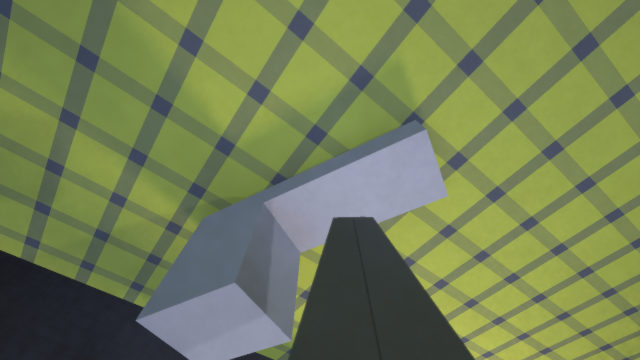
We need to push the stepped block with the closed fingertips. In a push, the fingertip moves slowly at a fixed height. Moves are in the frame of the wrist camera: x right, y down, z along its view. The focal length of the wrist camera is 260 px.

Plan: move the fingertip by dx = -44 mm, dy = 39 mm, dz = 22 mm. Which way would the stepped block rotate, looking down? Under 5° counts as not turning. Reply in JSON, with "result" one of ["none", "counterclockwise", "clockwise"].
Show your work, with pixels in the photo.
The push goes from [352, 226] to [251, 302].
In the photo, it goes mostly left.
The center of mass is at [273, 244]. Projected to the push's height, it's at [262, 292].
The push's line passes through the center of mass.
Pushing left, through the center of mass, slides it with almost no turn.
Answer: {"result": "none"}

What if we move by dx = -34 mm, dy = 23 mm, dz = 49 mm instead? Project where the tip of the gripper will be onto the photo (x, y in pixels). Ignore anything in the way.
[281, 252]

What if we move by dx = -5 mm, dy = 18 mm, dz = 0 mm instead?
[338, 273]

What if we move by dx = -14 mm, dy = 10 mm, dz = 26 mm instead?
[315, 238]

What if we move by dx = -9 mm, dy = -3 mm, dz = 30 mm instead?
[325, 209]
